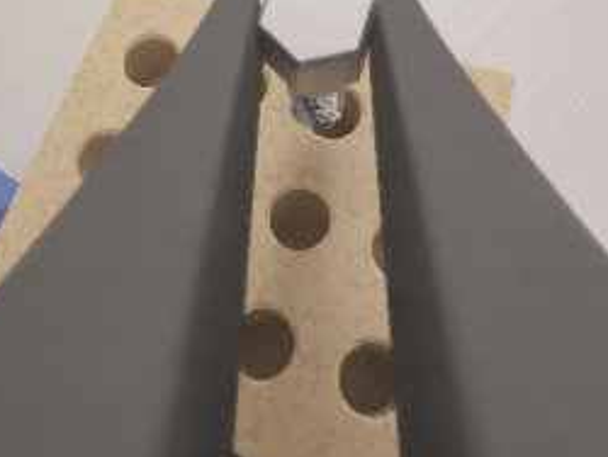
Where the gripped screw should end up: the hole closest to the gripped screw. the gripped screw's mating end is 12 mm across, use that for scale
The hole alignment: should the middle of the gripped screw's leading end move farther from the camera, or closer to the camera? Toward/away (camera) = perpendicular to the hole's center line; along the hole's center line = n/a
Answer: Farther
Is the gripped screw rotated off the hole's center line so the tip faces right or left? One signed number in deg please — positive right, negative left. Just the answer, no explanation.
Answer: -0.4
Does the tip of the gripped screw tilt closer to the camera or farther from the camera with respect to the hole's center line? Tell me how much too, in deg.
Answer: 0.0°
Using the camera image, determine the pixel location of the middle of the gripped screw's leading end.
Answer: [316, 105]
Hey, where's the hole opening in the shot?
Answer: [332, 110]
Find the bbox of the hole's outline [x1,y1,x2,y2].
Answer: [304, 84, 361, 137]
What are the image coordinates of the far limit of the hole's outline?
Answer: [332, 84]
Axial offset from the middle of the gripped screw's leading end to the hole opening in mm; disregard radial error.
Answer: 6.5 mm
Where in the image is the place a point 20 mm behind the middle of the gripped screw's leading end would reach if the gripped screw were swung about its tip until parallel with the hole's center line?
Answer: [315, 67]
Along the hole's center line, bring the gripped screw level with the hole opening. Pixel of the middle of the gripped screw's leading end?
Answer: [316, 116]
